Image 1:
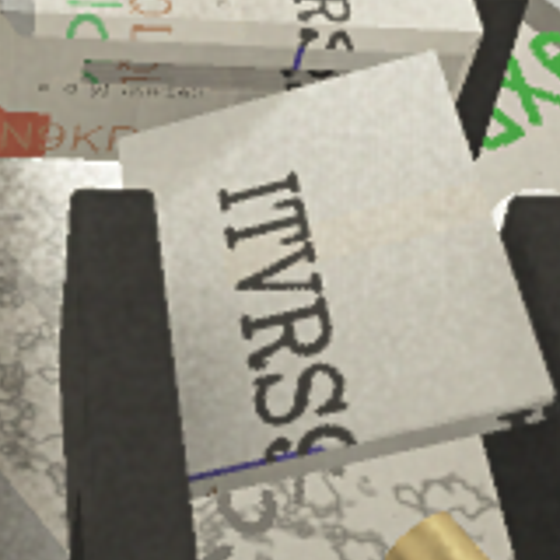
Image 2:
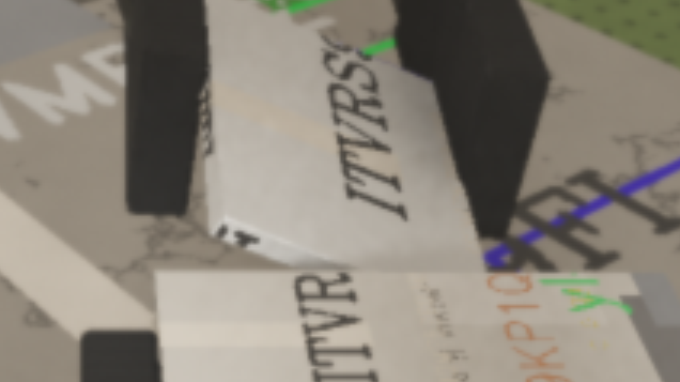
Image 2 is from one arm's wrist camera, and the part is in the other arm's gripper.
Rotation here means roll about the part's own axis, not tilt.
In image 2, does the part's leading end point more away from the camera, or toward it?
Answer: Toward

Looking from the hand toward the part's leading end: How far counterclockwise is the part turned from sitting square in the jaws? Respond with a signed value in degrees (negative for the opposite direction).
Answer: 22

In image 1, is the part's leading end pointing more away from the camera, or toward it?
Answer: Away
